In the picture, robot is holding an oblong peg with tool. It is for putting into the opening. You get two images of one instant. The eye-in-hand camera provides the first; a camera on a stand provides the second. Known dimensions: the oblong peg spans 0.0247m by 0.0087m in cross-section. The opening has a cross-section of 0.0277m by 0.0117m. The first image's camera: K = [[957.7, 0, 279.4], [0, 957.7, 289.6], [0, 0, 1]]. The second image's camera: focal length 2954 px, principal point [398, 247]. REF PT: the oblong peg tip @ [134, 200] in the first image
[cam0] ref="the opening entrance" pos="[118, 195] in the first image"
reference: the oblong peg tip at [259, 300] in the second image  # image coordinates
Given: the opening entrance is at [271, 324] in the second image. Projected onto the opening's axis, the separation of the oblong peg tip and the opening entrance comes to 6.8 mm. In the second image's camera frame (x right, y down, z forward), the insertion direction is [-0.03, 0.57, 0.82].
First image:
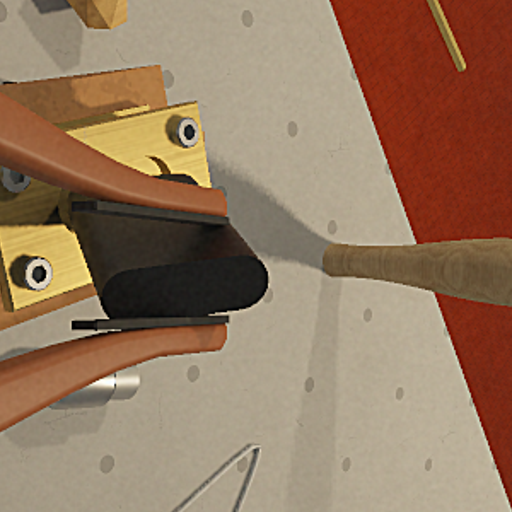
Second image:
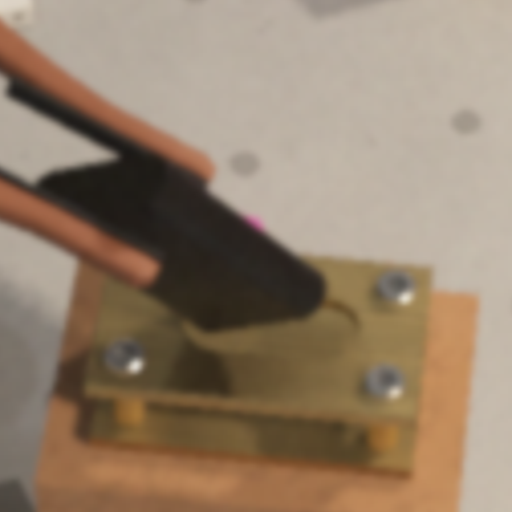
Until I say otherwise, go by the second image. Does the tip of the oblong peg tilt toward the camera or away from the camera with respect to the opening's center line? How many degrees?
7° away
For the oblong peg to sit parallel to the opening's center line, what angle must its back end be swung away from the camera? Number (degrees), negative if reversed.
7
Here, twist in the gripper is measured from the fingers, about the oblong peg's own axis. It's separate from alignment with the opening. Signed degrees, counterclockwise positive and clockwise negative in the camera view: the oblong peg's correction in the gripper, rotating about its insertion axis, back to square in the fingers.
-8°
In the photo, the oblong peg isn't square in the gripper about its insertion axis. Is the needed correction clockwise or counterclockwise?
Clockwise
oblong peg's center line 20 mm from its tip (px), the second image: [186, 251]
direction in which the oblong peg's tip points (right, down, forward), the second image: [0.50, 0.38, 0.78]
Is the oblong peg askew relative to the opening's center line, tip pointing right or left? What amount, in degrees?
32° right
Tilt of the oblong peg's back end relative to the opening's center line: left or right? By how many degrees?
32° left
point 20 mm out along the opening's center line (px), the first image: [190, 196]
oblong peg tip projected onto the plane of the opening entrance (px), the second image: [259, 325]
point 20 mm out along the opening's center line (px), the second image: [271, 251]
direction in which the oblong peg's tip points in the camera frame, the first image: [-0.31, -0.38, 0.87]
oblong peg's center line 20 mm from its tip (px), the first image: [155, 236]
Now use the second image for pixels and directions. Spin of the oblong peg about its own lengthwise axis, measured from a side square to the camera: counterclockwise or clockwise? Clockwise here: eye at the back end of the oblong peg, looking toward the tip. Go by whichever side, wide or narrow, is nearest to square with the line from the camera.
counterclockwise
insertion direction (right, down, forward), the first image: [-0.74, -0.08, 0.67]
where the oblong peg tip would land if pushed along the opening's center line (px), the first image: [111, 199]
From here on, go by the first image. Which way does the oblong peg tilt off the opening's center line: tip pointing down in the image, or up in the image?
up
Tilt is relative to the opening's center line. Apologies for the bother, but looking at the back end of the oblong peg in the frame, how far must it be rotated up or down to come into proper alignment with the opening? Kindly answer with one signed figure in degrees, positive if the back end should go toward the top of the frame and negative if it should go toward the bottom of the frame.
+17°
